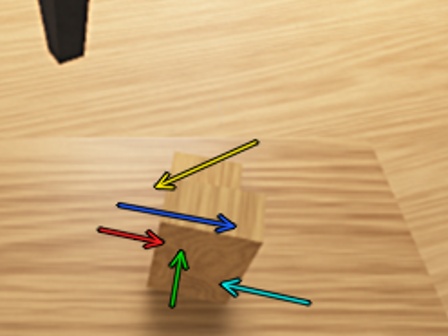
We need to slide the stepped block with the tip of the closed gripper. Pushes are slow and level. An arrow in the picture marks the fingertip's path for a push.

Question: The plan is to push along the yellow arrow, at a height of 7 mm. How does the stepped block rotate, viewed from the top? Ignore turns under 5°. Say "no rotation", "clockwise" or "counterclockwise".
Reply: counterclockwise
